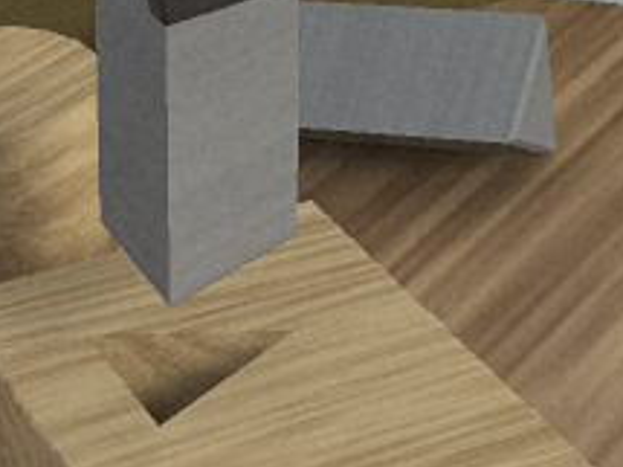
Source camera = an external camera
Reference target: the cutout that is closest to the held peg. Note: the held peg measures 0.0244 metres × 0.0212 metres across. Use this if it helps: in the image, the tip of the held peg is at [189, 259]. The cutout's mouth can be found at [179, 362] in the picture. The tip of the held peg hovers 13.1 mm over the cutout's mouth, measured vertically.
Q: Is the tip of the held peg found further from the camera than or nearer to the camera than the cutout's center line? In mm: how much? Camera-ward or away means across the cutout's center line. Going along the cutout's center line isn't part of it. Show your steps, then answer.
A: Tip at [189, 259], cutout at [179, 362]
Gap along the axis ≈ 13.1 mm
Pushed straight in, it lands at [200, 356]
Its miss has a component of 3.8 px further from the camera
Scale that way ≈ 3.96 px/mm
Offset = 3.8 / 3.96 = 1.0 mm
Answer: 1.0 mm further
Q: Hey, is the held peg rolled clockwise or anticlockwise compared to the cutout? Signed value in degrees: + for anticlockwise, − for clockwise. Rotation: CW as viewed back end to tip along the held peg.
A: 0
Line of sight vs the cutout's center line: 62 degrees
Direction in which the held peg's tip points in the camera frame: [0.01, 0.95, 0.32]
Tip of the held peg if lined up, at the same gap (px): [167, 266]
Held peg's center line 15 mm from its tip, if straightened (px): [175, 146]
